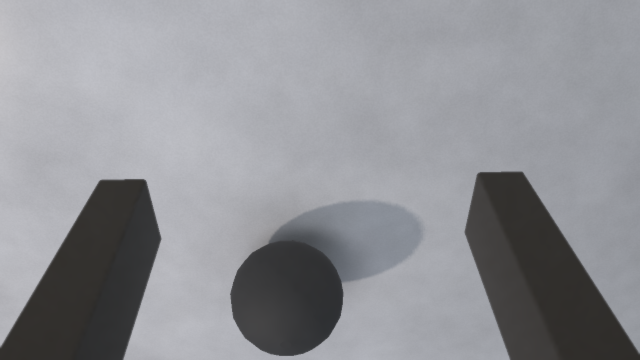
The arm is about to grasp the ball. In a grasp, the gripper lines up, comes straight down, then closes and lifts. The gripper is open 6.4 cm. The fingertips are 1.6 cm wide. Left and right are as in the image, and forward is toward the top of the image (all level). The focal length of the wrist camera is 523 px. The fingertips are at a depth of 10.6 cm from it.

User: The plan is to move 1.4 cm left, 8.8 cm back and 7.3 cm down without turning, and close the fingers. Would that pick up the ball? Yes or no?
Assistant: No
